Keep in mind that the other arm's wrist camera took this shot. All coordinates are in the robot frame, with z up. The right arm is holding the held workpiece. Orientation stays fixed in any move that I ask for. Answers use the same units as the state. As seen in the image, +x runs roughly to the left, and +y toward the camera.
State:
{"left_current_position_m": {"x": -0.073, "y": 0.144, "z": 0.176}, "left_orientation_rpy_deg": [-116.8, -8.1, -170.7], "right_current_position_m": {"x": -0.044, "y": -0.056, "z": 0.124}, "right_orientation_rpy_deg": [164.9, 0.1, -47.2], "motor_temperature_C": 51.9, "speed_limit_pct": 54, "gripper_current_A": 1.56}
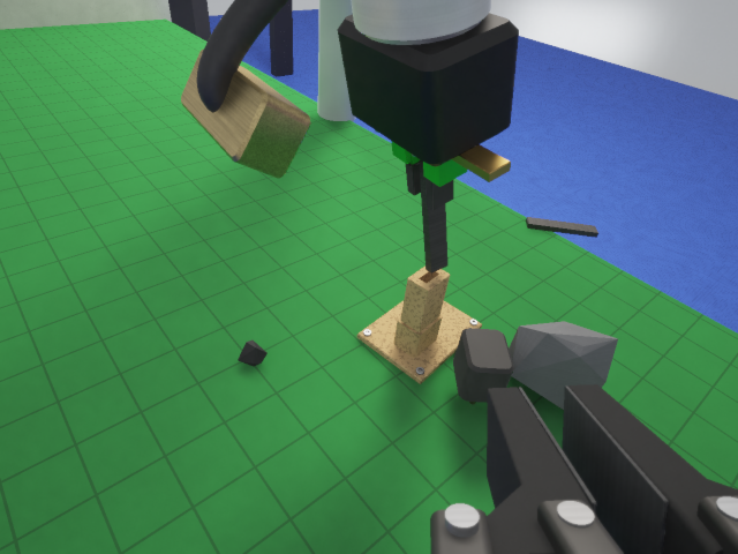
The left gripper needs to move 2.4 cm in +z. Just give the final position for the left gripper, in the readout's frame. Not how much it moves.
{"x": -0.073, "y": 0.144, "z": 0.200}
